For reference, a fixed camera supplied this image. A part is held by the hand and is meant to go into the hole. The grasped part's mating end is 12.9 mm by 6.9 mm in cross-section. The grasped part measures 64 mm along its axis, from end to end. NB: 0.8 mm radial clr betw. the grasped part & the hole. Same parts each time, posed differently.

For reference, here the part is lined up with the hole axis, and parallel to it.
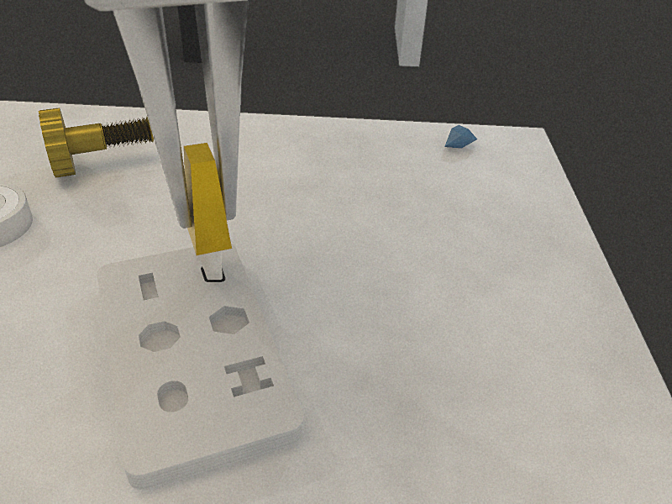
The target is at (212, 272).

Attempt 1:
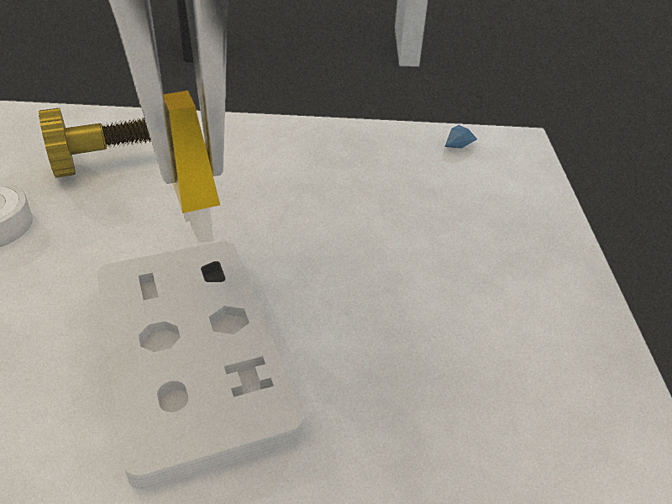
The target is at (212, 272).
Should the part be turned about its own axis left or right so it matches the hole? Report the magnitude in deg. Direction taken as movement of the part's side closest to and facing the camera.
0 degrees
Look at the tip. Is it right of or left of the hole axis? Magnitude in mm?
2 mm left
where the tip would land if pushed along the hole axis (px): (208, 274)
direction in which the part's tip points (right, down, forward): [0.01, 0.78, 0.63]

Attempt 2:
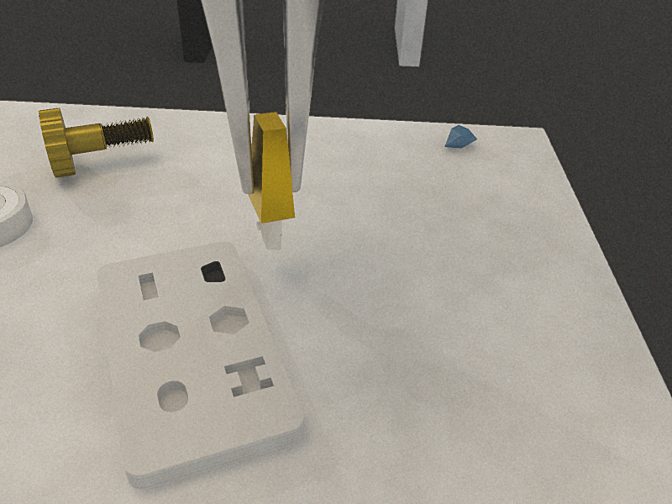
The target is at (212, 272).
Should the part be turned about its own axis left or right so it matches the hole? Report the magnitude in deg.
1 degree right
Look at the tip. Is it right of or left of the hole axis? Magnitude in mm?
28 mm right
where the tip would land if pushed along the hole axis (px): (271, 256)
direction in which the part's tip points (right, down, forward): [-0.06, 0.78, 0.63]

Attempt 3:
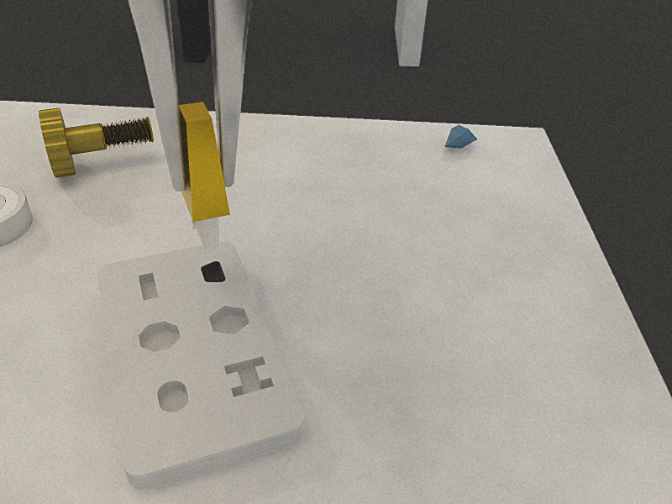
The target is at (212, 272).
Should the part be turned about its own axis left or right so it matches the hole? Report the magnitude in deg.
1 degree left
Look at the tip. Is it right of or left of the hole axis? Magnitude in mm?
0 mm
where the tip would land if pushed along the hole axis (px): (213, 273)
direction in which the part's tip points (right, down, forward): [-0.04, 0.77, 0.63]

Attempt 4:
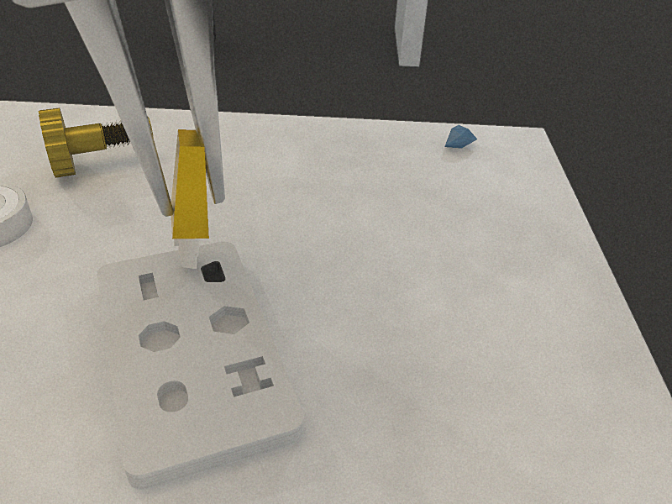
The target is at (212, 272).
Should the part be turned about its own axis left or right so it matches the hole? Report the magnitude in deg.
8 degrees right
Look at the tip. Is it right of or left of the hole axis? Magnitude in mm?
10 mm left
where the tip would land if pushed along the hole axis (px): (189, 266)
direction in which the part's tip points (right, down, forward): [-0.15, 0.80, 0.59]

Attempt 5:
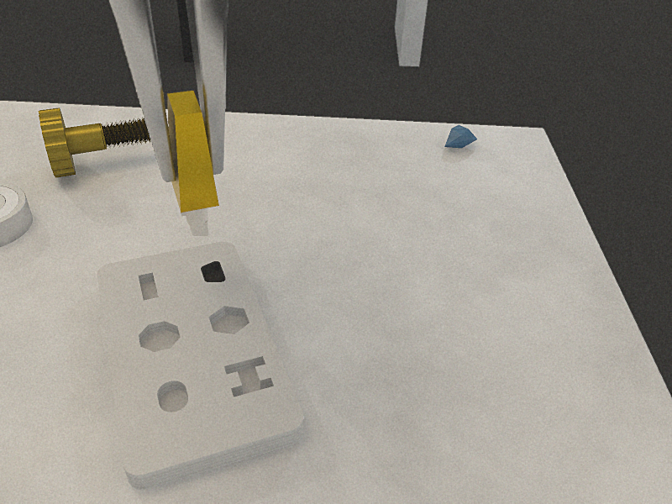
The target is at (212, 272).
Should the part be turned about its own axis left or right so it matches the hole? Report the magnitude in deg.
0 degrees
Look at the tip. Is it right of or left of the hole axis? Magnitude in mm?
4 mm left
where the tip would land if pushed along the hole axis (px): (203, 272)
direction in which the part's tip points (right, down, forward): [-0.08, 0.69, 0.72]

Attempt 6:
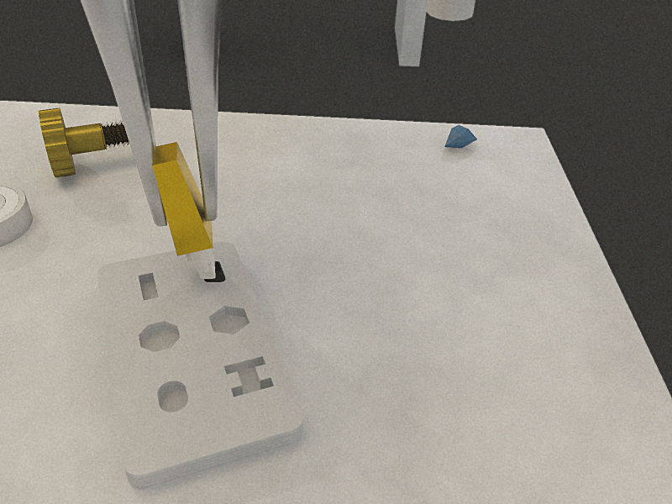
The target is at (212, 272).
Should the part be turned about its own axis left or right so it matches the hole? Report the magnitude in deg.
10 degrees right
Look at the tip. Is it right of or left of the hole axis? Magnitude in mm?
2 mm left
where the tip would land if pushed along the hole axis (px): (208, 274)
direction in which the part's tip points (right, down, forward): [0.14, 0.76, 0.64]

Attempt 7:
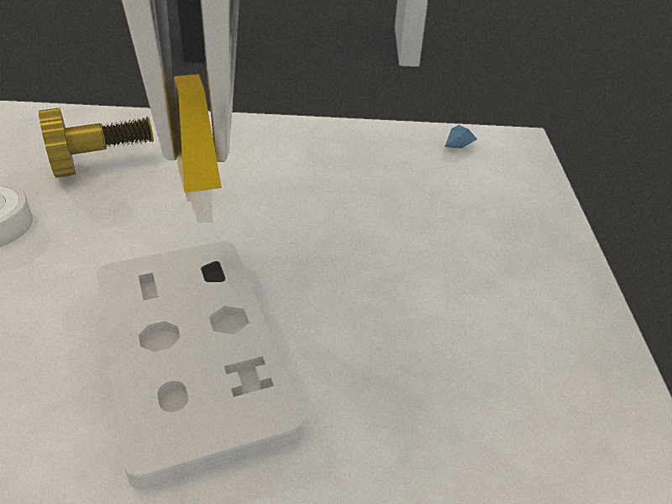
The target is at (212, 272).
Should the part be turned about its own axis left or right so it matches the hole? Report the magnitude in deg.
3 degrees right
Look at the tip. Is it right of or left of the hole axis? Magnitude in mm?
1 mm left
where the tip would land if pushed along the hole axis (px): (208, 258)
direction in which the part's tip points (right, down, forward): [-0.05, 0.77, 0.63]
